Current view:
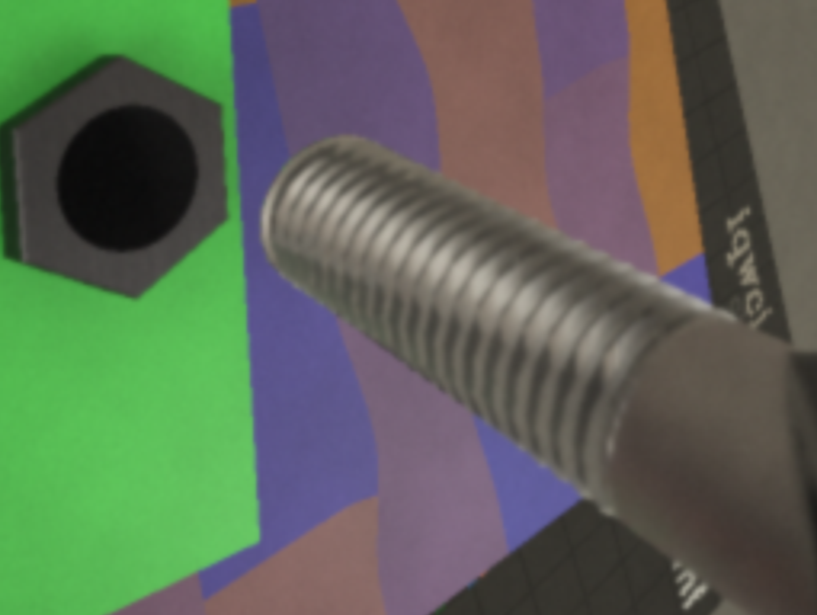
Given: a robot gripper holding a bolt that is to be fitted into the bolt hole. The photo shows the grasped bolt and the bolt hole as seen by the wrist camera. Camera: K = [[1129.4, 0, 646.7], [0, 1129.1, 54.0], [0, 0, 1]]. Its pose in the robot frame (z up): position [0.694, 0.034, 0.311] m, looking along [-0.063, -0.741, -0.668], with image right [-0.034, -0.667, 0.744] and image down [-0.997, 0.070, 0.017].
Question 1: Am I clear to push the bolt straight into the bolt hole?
Not yet. Tilt the bolt's tail end 12.8° toward the top of the picture and 6.4° to the far side, pivoting on its tip. Shift the bolt 1 mm to the near side. Then guide it straight in.
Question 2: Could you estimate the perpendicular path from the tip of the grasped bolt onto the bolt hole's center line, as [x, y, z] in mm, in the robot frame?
[0.7, 1.0, 0.1]
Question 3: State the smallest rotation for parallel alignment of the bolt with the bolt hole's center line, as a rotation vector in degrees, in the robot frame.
[10, 10, 1]
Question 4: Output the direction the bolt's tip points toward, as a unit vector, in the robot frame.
[0.18, -0.07, -0.98]
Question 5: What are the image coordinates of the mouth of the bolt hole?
(131, 178)
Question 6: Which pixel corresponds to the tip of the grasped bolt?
(332, 209)
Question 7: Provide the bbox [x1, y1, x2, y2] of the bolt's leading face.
[262, 138, 395, 278]
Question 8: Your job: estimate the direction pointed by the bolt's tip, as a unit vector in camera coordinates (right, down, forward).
[-0.69, -0.20, 0.70]
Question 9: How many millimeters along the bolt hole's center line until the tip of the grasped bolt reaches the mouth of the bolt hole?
44 mm
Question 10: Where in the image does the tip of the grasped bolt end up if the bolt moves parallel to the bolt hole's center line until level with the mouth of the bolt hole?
(138, 181)
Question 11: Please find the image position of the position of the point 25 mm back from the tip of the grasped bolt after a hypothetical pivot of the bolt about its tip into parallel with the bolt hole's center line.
(477, 229)
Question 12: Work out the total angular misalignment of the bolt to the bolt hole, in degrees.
14.3
